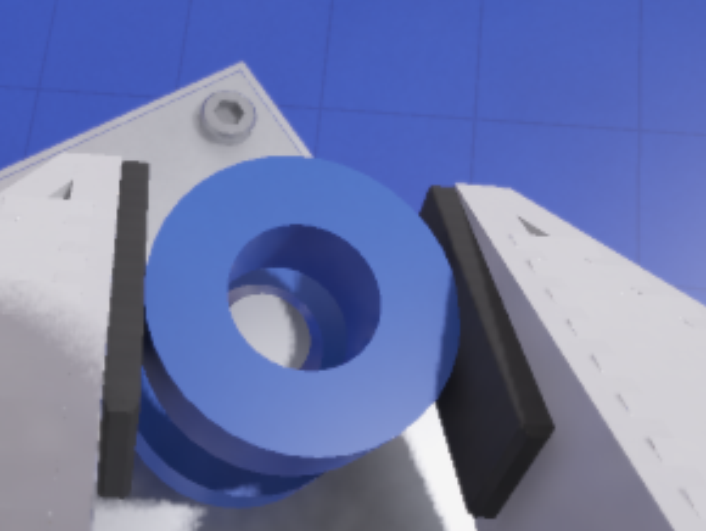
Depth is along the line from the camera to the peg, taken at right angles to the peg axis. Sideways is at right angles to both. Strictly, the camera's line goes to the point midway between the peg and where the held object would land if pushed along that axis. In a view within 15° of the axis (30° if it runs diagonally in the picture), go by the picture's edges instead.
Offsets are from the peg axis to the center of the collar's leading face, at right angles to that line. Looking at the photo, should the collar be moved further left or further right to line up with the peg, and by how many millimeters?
Further left, 0.7 mm
